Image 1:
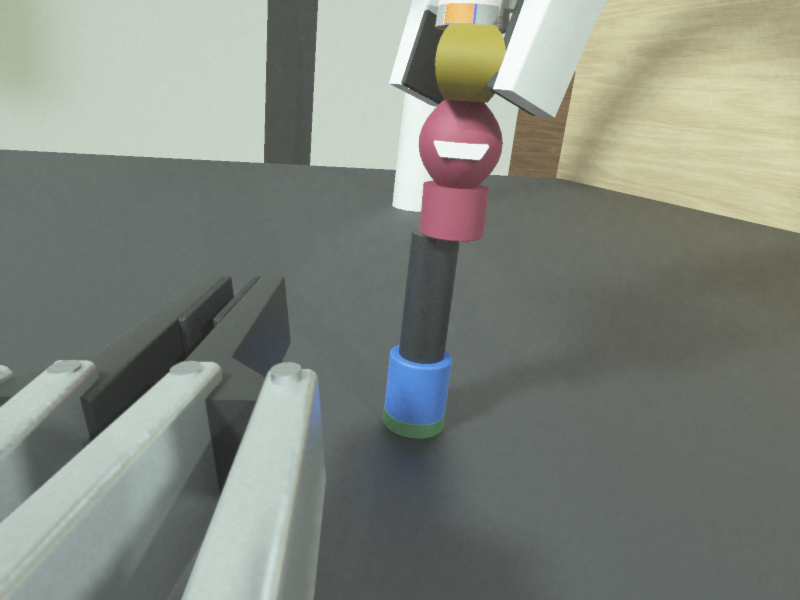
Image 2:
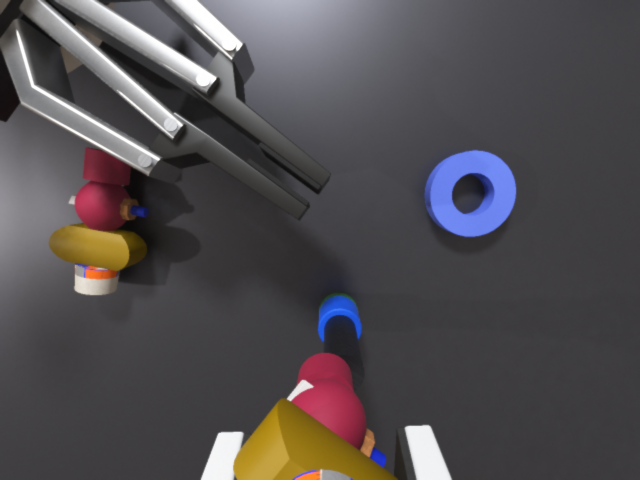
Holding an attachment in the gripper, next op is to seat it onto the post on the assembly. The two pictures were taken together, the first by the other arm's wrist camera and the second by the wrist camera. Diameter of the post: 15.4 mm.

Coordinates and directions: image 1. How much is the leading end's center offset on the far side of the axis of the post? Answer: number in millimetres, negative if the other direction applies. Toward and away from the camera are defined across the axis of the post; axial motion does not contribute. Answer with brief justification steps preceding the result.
Image 1: leading end at [451, 233], post at [436, 233]
Image 2: leading end at [325, 378], post at [343, 374]
Let g be the gap along the axis, d the offset away from image 1's camera, and s the offset to the right in image 1
s ≈ 4.6 mm
In image 1 it looks 0.5 mm out along the axis: 0.98 g + 0.2 d = 0.5
In image 2 it looks -6.8 mm across the axis (right is positive): 0.73 d - 0.68 s = -6.8
Solving: g = 1.5 mm, d = -5.0 mm
So: -5.0

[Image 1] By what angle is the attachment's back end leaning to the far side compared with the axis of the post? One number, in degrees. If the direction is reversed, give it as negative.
-1

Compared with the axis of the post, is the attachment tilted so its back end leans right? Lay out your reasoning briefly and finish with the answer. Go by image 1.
Leading end at [451, 233]
50 mm back along its center line: [469, 55]
If it were straight, that would be at [474, 56]
The difference has a component of 5.4 px left
At about 3.65 px/mm, that's 5.4 / 3.65 = 1.5 mm
Its back end leans asin(1.5 / 50) = 2° that way, so its leading end points right
So: No
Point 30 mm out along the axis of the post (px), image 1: [448, 134]
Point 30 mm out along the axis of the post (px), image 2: [348, 429]
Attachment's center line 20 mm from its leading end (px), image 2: [324, 410]
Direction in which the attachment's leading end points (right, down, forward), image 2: [0.01, -0.12, 0.99]
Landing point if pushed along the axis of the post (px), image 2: [325, 375]
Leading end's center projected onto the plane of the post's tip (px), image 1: [450, 238]

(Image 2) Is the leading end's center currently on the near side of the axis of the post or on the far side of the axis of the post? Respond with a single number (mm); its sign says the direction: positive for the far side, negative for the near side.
0.3
